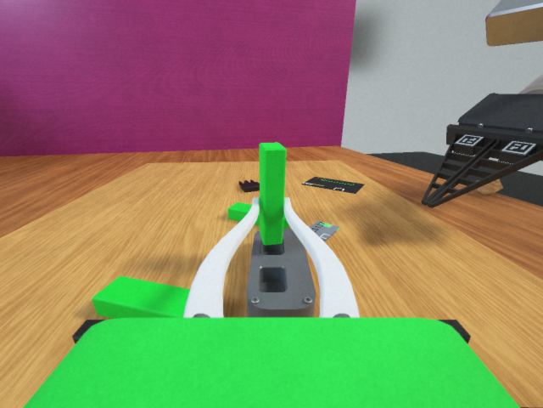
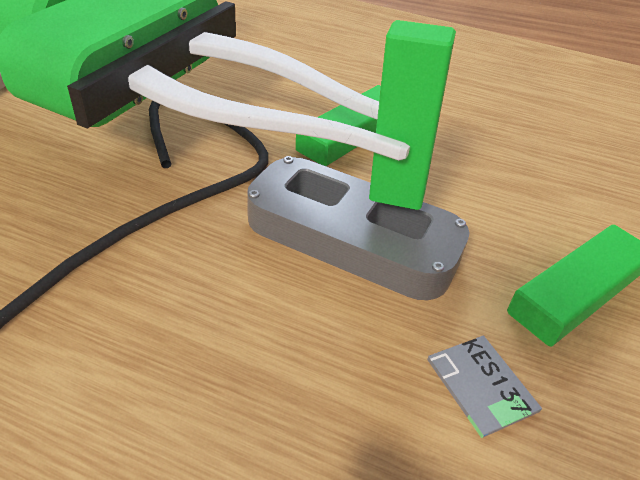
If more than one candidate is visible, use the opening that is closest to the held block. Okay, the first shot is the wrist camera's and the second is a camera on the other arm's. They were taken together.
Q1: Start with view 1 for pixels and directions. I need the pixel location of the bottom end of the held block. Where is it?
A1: (270, 237)

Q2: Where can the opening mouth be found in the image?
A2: (272, 245)

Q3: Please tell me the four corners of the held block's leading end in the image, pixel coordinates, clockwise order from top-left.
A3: (260, 231), (275, 230), (281, 243), (264, 245)

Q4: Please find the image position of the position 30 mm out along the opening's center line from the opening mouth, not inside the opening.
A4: (272, 209)

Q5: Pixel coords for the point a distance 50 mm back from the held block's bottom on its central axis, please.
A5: (271, 172)

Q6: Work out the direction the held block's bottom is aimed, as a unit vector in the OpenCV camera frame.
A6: [-0.02, 0.91, 0.41]

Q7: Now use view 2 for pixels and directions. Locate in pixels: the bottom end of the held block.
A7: (397, 196)

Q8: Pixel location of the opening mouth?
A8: (399, 217)

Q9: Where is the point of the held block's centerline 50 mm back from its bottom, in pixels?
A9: (414, 80)

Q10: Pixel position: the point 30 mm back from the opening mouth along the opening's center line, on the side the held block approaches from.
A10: (413, 156)

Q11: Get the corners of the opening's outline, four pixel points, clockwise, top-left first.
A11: (380, 196), (434, 216), (420, 240), (365, 218)

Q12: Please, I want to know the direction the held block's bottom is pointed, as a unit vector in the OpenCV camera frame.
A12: [-0.02, 0.73, 0.68]

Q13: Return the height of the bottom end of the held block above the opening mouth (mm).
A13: 9 mm

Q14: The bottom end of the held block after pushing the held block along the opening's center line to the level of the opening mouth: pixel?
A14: (393, 213)

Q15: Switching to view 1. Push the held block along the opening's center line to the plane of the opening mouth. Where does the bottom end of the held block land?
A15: (270, 247)

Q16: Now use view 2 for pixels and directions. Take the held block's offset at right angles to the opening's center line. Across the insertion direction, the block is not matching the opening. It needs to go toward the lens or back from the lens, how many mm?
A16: Toward the lens, 2 mm.

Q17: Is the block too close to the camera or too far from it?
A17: Too far

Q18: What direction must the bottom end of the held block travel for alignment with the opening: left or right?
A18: Right

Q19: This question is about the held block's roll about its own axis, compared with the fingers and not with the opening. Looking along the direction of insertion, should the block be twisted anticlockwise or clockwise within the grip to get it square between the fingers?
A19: clockwise

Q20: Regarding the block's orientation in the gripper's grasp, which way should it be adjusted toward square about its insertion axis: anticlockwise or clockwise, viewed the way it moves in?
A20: Clockwise

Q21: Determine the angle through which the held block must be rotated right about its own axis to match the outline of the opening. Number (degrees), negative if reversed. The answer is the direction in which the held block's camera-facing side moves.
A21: -11

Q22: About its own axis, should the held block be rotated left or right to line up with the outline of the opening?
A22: Left

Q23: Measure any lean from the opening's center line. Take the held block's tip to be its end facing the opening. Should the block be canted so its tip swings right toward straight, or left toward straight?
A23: Left

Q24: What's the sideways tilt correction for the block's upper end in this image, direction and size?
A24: Right, 3°
